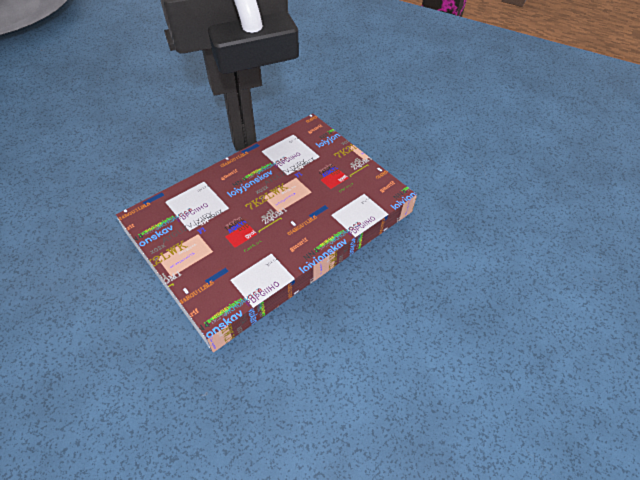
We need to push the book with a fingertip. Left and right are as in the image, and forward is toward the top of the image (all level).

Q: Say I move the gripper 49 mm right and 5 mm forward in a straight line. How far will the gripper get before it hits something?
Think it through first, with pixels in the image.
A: Path of the gripper's tip: (244, 143) to (291, 141)
Height above the table: 6 mm to 6 mm
After 22 mm, a finger hits the book at (276, 131).
Answer: About 22 mm
